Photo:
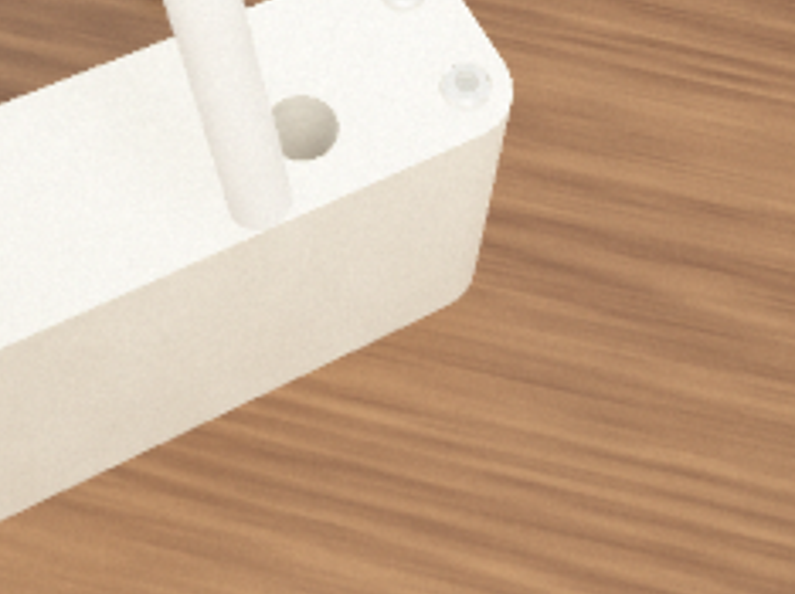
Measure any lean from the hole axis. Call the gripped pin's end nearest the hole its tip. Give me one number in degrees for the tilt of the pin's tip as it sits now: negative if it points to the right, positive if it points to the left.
-10°
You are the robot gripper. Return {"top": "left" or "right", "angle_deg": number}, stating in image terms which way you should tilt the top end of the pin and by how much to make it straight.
{"top": "right", "angle_deg": 10}
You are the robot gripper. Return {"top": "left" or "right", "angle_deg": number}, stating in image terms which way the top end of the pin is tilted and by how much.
{"top": "left", "angle_deg": 10}
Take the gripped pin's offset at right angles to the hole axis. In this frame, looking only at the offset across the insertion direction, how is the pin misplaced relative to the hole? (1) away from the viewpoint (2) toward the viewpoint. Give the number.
2
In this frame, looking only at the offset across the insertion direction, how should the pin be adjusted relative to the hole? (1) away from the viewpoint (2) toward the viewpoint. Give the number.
1
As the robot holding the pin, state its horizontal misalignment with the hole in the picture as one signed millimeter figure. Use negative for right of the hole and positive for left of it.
+3.5 mm
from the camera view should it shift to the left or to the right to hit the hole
to the right
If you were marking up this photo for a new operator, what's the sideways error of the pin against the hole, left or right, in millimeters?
Left, 3.5 mm
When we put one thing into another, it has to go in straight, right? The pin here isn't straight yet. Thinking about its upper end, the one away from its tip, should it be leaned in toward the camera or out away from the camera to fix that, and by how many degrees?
In toward the camera, 3 degrees.
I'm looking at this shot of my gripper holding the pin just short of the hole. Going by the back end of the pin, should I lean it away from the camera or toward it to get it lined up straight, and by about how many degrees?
Toward the camera, 3°
